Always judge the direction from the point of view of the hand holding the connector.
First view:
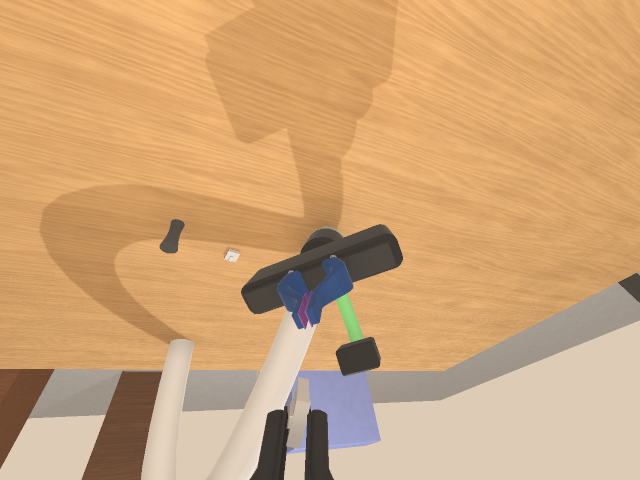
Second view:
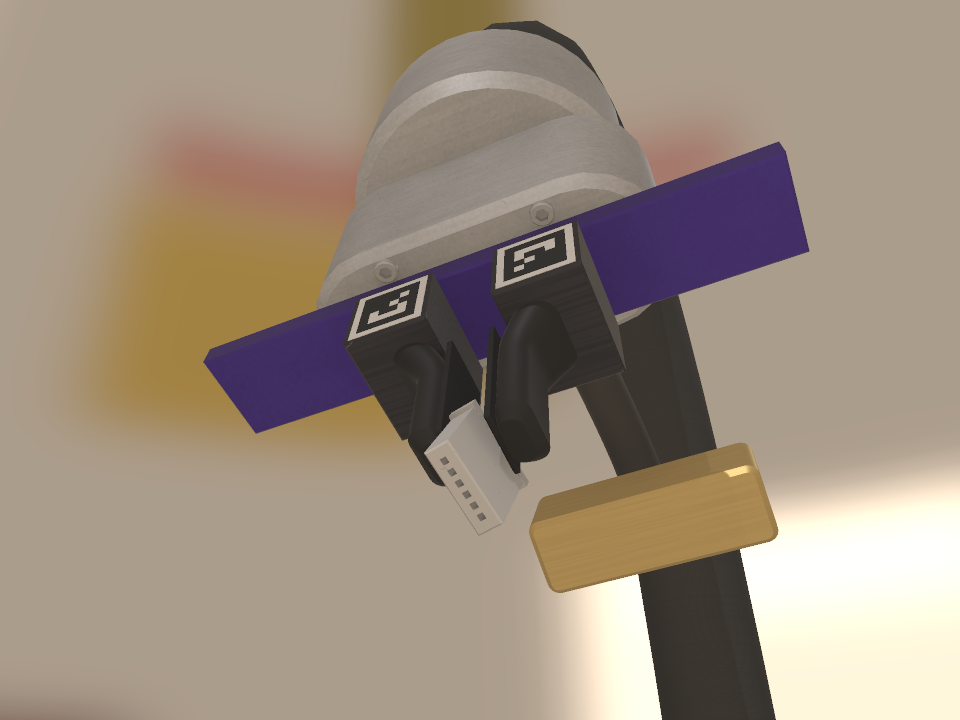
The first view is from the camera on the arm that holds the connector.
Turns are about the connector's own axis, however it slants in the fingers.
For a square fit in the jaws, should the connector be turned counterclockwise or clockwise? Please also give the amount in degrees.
Counterclockwise, 13°

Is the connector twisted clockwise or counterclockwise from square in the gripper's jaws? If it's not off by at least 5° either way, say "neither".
Clockwise
